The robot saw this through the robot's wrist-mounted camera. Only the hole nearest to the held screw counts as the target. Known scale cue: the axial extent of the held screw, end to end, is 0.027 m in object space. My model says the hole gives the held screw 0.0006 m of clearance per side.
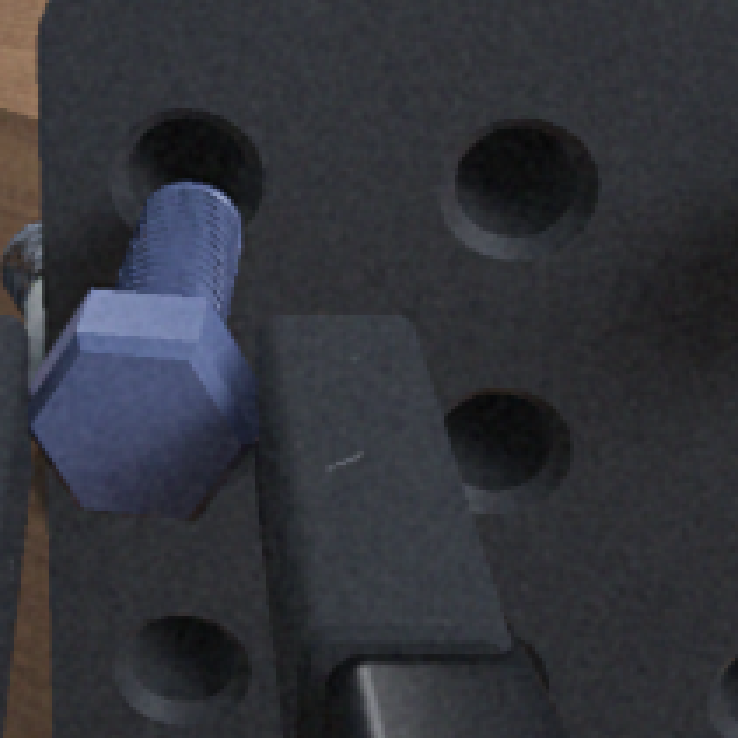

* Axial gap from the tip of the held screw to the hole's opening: 3.2 mm
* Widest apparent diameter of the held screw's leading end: 103 px
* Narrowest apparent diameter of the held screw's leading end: 91 px
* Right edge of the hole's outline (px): (247, 186)
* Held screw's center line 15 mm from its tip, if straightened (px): (181, 334)
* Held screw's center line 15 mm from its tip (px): (162, 333)
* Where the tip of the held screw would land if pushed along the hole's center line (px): (192, 208)
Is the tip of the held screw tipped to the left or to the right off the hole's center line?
Right
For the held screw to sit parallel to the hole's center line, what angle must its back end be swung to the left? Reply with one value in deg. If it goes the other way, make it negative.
-5
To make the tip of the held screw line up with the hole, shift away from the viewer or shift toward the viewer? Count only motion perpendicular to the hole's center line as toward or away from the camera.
Toward
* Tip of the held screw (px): (190, 228)
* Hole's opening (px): (186, 180)
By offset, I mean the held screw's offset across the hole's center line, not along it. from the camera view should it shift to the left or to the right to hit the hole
to the left
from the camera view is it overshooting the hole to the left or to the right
to the right
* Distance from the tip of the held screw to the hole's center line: 2.4 mm
